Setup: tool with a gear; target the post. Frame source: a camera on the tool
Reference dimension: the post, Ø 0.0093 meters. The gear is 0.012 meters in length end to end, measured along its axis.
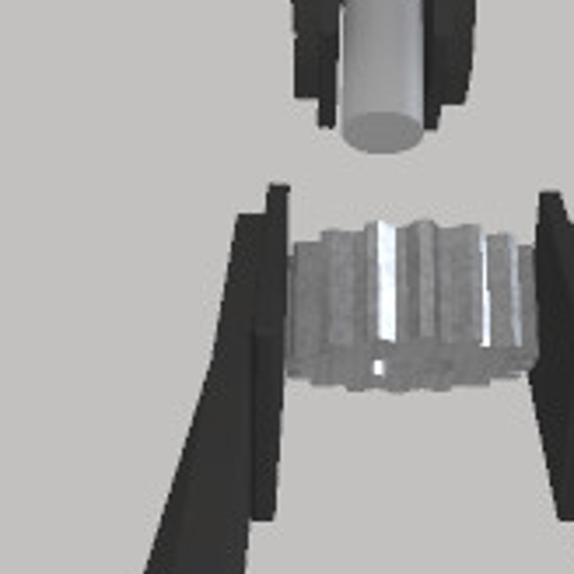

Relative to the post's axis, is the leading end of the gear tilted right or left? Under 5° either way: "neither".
neither
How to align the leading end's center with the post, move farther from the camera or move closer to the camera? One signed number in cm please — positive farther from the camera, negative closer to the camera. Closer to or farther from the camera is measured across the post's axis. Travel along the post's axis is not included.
-0.33
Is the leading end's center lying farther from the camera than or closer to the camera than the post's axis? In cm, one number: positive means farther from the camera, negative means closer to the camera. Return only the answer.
0.33
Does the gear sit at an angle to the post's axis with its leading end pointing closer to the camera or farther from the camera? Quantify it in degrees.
9° closer
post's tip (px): x=382, y=133
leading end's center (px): x=409, y=259
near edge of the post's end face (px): x=382, y=111
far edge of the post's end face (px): x=383, y=154
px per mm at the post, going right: 9.0
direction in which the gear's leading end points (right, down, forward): [-0.03, -0.93, 0.37]
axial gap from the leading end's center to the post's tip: 1.41 cm
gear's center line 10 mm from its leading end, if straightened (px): x=409, y=345
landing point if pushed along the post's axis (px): x=408, y=148
